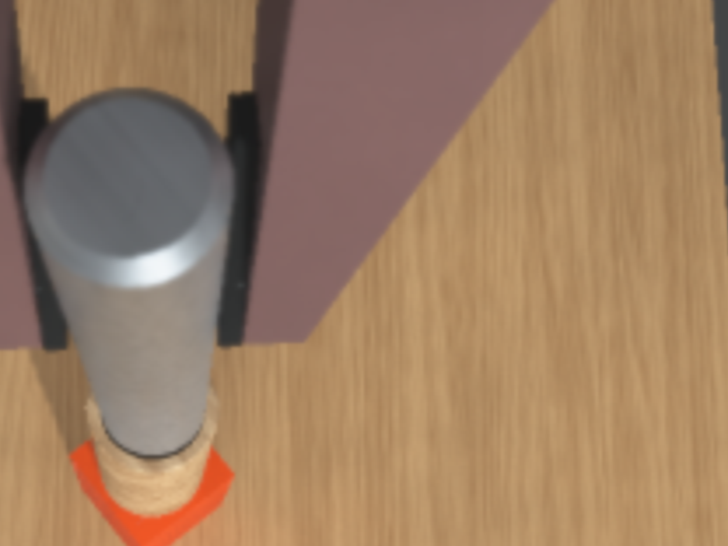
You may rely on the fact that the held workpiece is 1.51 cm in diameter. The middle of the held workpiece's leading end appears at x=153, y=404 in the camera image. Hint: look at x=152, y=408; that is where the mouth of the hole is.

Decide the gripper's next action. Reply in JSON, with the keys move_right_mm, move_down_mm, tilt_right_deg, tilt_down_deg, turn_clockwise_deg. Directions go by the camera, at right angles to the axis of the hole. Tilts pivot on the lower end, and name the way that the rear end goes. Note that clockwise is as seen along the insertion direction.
{"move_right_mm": -0.1, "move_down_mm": 0.0, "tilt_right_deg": 1, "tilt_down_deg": -2, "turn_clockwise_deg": 0}
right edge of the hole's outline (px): x=205, y=407
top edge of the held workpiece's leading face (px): x=152, y=363
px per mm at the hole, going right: 6.9
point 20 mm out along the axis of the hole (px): x=153, y=375
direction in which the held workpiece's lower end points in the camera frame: [0.06, 0.17, 0.98]
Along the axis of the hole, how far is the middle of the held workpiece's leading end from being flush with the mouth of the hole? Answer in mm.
Can't tell exactly when looking along the axis: probably 0 to 17 mm. A side view would help.
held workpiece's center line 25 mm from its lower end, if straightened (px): x=153, y=361
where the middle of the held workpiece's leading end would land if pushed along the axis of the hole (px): x=153, y=408
